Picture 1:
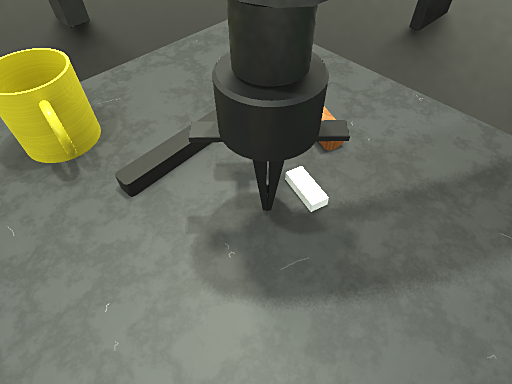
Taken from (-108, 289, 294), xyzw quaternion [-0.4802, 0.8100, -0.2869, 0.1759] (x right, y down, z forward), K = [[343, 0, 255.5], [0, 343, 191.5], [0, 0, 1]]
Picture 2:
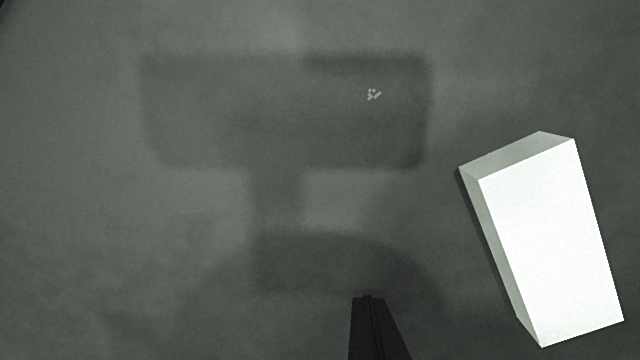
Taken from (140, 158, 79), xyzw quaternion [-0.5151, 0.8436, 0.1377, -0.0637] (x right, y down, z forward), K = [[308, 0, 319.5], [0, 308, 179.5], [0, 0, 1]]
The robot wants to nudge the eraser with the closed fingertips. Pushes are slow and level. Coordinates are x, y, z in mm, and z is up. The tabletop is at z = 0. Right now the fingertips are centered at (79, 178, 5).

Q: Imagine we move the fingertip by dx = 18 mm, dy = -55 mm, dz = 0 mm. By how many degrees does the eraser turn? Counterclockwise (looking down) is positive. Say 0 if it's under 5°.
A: -38

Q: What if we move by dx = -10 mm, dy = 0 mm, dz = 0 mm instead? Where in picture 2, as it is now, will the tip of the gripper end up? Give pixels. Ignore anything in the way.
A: (380, 337)

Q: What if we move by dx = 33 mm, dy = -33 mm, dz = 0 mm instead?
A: (433, 163)
